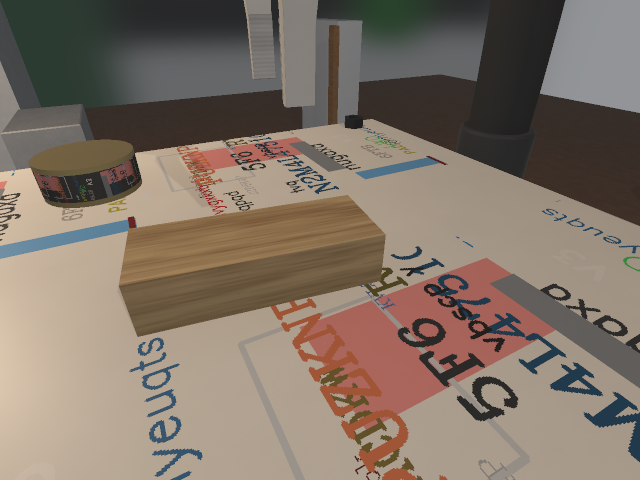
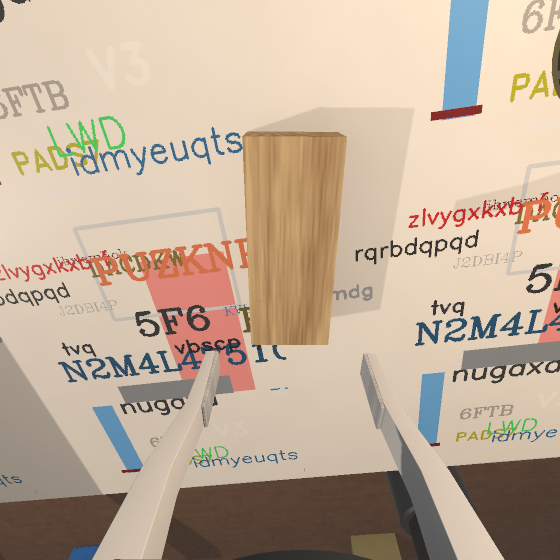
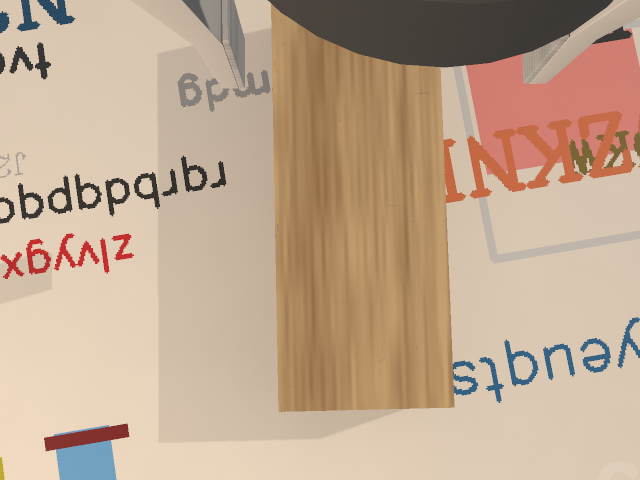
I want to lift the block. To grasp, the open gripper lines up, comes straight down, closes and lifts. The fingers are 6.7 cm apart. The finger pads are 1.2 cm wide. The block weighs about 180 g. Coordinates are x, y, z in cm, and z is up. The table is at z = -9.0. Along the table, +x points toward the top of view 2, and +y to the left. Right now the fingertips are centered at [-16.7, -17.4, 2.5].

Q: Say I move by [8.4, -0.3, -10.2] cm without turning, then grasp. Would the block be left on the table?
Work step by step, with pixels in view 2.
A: Open fingertips: [239, 146] and [347, 148]
Their height above the table: 1.3 cm
Way in: clear.
The fingers overlap it by 2.2 cm from their tips.
Width at the pads: 5.7 cm
Once gripped, the pads press on it head-on.
Weight: about 180 g
Center of mass: [291, 246], 6.5 cm horizontally from the middle of where it's gripped
The pads can hold that.
Answer: No
